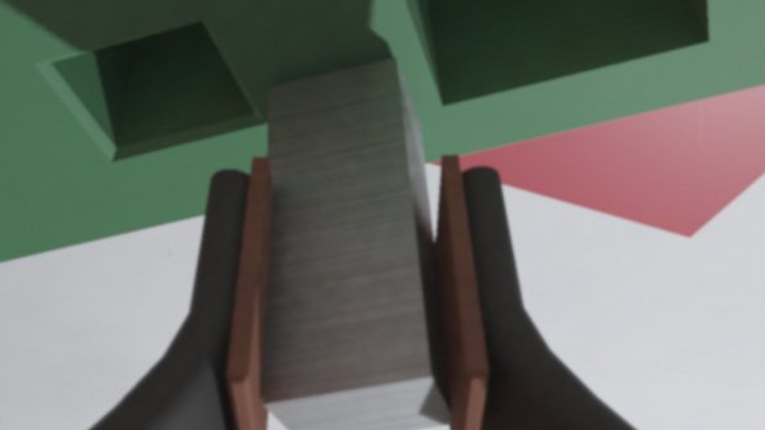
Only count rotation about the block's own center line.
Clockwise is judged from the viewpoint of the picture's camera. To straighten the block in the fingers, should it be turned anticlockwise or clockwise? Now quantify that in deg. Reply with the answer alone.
clockwise, 15°
